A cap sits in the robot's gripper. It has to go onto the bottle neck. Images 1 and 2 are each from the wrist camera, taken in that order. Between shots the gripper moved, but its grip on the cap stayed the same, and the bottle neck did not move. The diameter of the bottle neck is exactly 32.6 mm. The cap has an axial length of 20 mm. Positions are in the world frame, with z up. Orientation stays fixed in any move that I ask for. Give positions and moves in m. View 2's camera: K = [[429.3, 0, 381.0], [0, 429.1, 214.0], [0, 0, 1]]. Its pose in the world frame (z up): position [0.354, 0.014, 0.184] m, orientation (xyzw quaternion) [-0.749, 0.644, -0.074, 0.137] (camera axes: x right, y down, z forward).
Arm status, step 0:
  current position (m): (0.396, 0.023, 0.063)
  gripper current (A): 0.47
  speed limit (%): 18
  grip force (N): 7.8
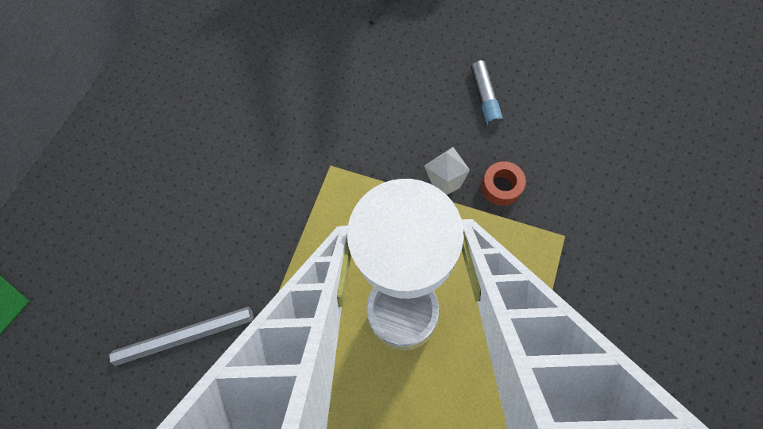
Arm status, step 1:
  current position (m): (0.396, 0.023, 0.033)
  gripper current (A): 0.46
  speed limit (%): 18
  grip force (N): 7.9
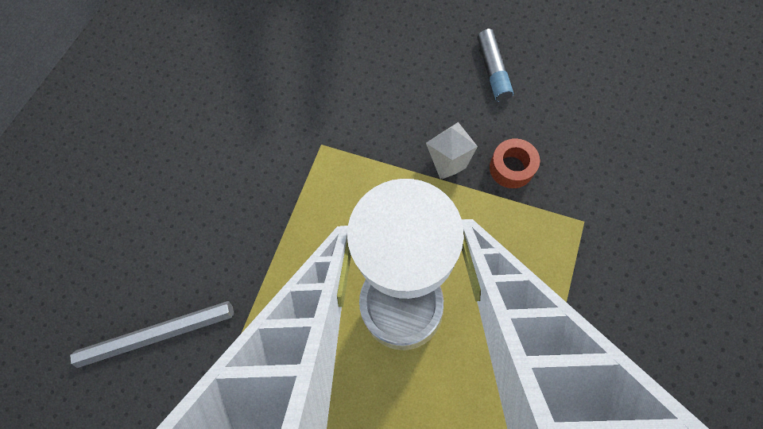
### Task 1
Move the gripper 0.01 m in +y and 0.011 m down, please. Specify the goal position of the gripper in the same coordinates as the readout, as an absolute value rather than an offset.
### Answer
(0.396, 0.033, 0.022)
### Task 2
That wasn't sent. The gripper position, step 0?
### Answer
(0.396, 0.023, 0.063)
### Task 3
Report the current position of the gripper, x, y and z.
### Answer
(0.396, 0.023, 0.033)
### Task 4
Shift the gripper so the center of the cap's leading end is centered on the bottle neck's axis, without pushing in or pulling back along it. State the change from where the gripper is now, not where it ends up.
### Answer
(-0.018, -0.001, 0.000)
